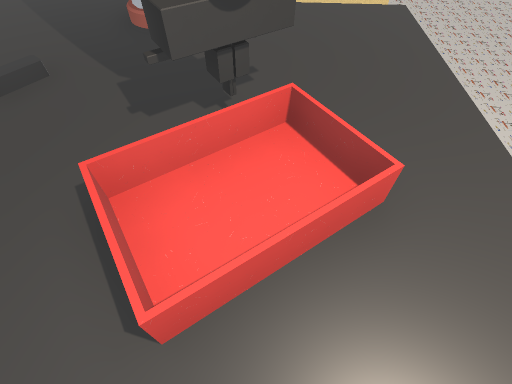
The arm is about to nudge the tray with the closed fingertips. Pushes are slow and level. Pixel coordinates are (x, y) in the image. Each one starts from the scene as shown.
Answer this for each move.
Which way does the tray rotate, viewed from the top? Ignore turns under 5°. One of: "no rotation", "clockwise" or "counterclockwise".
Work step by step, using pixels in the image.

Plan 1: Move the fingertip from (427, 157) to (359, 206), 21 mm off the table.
Center of mass: (242, 190)
Looking along the push, its line passes 61 mm left of the center of mass.
Pushing on the left turns it clockwise.
Answer: clockwise

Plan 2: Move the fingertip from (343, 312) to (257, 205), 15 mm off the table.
Center of mass: (242, 190)
The line of the push goes through the center of mass.
That leaves almost no lever to turn it.
Answer: no rotation

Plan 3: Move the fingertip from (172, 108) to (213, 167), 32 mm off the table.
Center of mass: (242, 190)
Looking along the push, its line passes 14 mm right of the center of mass.
Pushing on the right turns it counterclockwise.
Answer: counterclockwise

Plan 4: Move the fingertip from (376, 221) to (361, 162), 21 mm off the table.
Center of mass: (242, 190)
Looking along the push, its line passes 83 mm right of the center of mass.
Pushing on the right turns it counterclockwise.
Answer: counterclockwise

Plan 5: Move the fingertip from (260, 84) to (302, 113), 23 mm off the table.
Center of mass: (242, 190)
Looking along the push, its line passes 83 mm left of the center of mass.
Pushing on the left turns it clockwise.
Answer: clockwise
